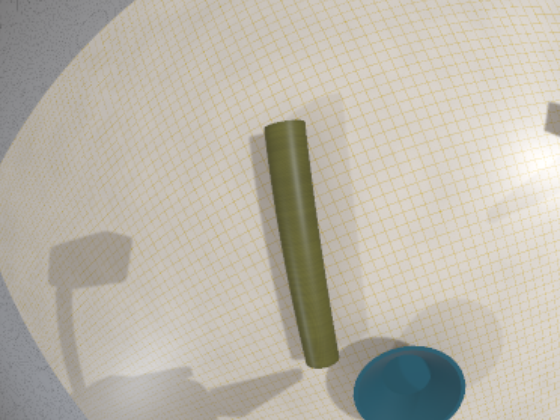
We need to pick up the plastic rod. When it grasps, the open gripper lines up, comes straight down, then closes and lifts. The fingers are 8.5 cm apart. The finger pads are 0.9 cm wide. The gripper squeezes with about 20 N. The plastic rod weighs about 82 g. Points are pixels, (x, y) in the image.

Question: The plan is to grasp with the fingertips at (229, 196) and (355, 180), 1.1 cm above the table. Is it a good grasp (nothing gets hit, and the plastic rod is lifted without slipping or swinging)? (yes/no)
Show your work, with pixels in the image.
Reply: Way in: clear.
The fingers overlap it by 1.5 cm from their tips.
Width at the pads: 2.5 cm
Once gripped, the pads press on it head-on.
Weight: about 82 g
Center of mass: (302, 250), 4.3 cm horizontally from the middle of where it's gripped
The pads can hold that.
Answer: yes
